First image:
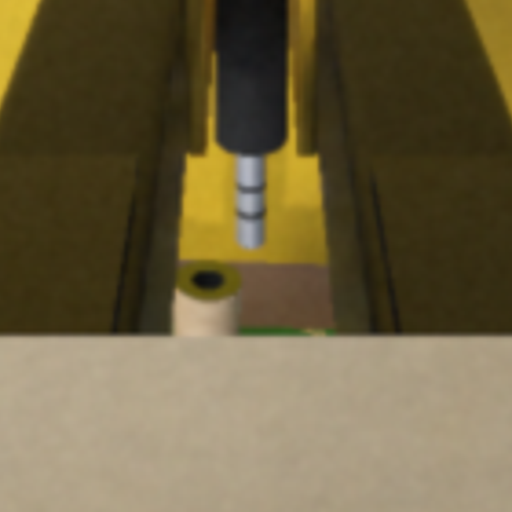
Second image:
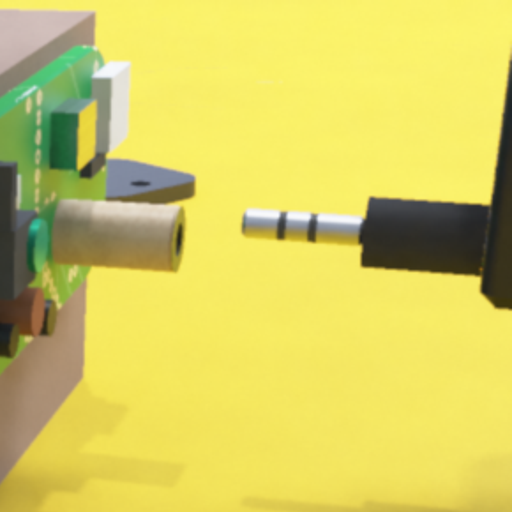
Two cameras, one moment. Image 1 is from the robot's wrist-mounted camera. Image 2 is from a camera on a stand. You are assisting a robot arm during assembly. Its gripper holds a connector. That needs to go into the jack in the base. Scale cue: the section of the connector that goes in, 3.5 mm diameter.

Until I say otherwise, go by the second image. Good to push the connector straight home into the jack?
No. Tilt the connector's tail end 2 degrees toward the camera, pivoting on its tip. Shift the connector 2.5 mm down in the image and 5.9 mm away from the camera. Then push it straight in.
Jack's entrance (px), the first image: (208, 280)
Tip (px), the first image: (251, 243)
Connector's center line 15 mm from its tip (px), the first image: (251, 130)
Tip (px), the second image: (242, 223)
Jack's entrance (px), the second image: (178, 239)
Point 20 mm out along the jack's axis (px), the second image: (345, 251)
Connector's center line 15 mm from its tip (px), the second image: (373, 232)
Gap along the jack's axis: 8.4 mm
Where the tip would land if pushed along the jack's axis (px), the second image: (171, 218)
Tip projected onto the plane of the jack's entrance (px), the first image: (248, 301)
